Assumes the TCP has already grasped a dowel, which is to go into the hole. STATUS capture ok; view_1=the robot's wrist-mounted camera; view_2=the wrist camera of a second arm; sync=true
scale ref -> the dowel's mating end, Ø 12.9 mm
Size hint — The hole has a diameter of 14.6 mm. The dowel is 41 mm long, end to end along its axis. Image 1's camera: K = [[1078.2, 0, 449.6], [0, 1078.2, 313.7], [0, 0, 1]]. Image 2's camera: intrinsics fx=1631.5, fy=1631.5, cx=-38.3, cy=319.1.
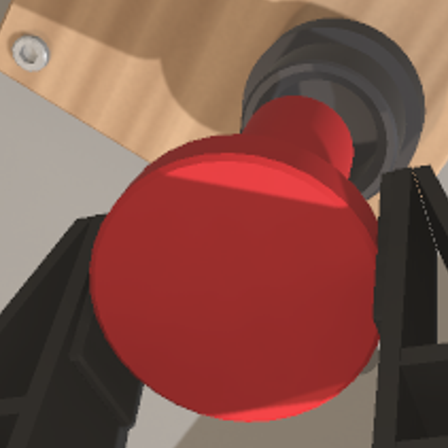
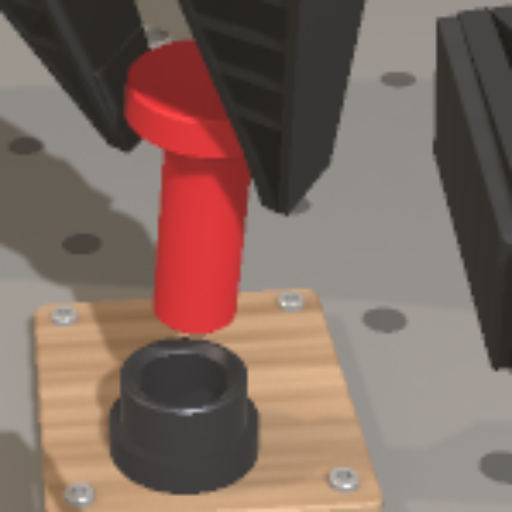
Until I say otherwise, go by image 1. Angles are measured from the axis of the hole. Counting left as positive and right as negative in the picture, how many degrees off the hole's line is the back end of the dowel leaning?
-5°
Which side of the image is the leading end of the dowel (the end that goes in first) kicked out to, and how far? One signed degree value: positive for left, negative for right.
5°
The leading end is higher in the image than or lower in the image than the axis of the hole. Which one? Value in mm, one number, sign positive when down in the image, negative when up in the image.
-2.3
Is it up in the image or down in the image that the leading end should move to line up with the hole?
down
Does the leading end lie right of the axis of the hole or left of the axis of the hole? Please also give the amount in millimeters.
0.2 mm left
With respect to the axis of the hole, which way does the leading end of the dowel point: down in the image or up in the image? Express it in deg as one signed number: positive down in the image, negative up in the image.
+1
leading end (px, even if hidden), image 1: (298, 147)
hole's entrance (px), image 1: (318, 139)
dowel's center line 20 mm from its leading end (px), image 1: (274, 207)
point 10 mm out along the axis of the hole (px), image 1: (302, 166)
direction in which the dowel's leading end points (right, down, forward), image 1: [-0.01, -0.44, 0.90]
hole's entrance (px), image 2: (183, 372)
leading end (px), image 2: (194, 312)
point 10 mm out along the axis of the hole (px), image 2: (183, 320)
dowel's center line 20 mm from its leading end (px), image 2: (203, 205)
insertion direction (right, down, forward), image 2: [0.08, 0.83, 0.56]
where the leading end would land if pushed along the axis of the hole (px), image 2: (194, 366)
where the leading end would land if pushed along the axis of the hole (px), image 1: (315, 121)
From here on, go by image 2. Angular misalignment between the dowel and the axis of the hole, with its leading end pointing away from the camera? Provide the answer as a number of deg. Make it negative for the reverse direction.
+3
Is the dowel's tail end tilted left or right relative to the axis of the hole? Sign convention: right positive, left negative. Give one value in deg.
+4
